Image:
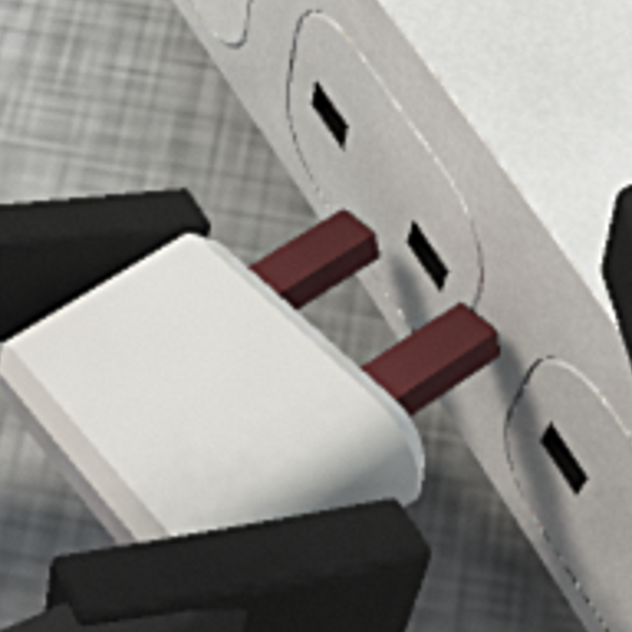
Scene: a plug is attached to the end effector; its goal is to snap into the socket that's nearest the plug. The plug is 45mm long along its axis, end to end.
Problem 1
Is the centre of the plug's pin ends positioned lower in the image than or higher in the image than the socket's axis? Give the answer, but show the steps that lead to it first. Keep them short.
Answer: Tip at (421, 277), socket at (377, 184)
Gap along the axis ≈ 2.2 mm
Pushed straight in, it lands at (437, 269)
Its miss has a component of 102.8 px toward the bottom of the picture
Scale that way ≈ 8.65 px/mm
Offset = 102.8 / 8.65 = 11.9 mm
So: Lower
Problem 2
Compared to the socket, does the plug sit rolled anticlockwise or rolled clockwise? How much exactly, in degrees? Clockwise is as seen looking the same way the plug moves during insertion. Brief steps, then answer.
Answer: Across its tip, its midline runs from (348, 218) to (501, 341)
Matched to the socket, that would run from (346, 188) to (499, 370)
So it's rolled about 23° anticlockwise
So: Anticlockwise, 23°
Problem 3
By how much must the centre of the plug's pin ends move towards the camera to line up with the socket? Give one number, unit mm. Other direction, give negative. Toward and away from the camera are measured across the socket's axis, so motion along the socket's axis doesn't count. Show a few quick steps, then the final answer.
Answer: Tip at (421, 277), socket at (377, 184)
Gap along the axis ≈ 2.2 mm
Pushed straight in, it lands at (437, 269)
Its miss has a component of 19.2 px nearer to the camera
Scale that way ≈ 3.37 px/mm
Offset = 19.2 / 3.37 = 5.7 mm
So: -5.7
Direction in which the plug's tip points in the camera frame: [0.83, -0.50, 0.25]
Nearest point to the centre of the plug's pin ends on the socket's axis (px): (361, 191)
